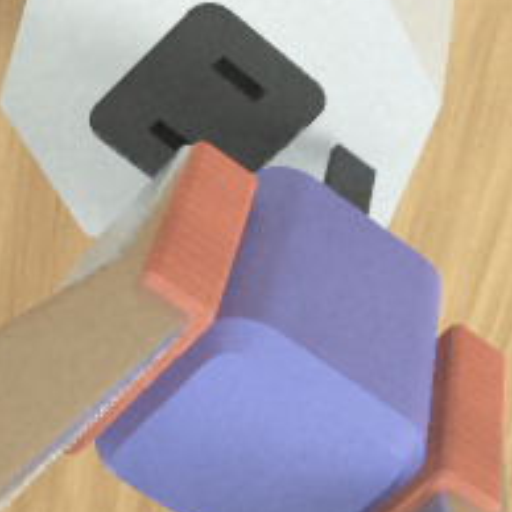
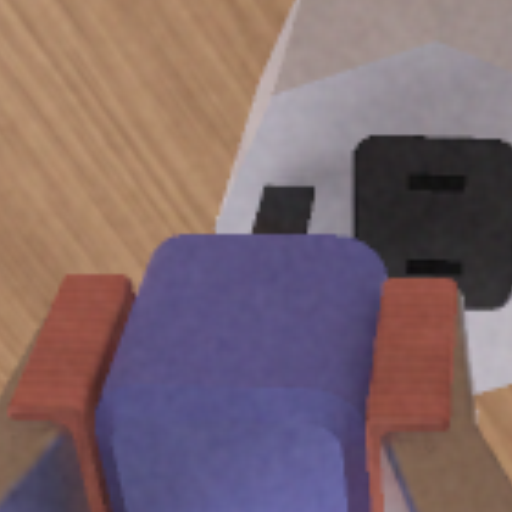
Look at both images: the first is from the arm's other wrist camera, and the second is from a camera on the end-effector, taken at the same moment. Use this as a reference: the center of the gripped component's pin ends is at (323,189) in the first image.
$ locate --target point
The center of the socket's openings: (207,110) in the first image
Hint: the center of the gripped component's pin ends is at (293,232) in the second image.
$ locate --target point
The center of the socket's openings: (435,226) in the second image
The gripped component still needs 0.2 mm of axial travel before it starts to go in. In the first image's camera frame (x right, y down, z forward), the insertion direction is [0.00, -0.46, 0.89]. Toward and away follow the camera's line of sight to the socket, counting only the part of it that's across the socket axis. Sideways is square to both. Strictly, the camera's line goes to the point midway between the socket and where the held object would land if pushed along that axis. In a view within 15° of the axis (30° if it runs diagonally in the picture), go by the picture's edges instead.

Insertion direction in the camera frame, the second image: [-0.01, -0.48, 0.88]
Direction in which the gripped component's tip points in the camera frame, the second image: [0.00, -0.47, 0.88]
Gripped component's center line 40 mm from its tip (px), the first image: (272,398)

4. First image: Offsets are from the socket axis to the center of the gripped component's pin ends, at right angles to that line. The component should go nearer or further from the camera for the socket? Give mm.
Nearer, 6.1 mm.

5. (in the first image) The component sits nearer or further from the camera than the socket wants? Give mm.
Further, 6.1 mm.

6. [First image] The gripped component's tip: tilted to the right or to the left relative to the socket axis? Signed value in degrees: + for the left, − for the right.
0
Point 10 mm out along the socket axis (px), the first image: (190,151)
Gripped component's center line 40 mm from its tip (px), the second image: (247,437)
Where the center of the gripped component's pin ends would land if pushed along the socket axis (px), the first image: (323,188)
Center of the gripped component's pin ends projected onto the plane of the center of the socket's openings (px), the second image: (294,231)
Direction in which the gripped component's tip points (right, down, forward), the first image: [0.00, -0.47, 0.88]
